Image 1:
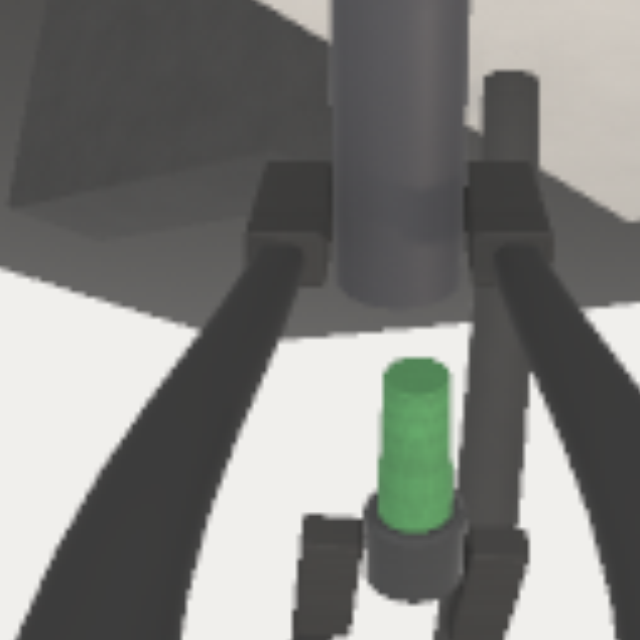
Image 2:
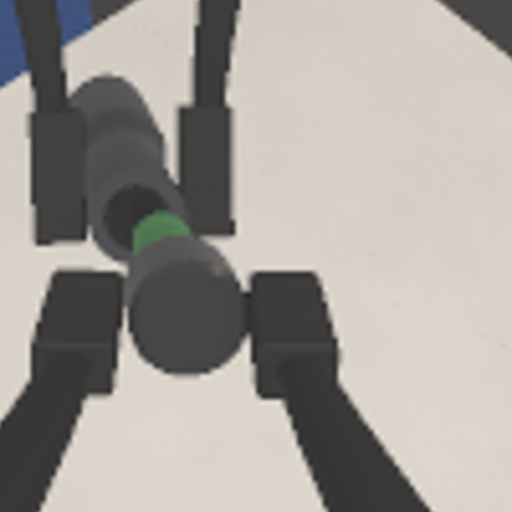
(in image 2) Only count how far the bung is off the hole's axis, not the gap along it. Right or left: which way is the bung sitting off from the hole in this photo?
right
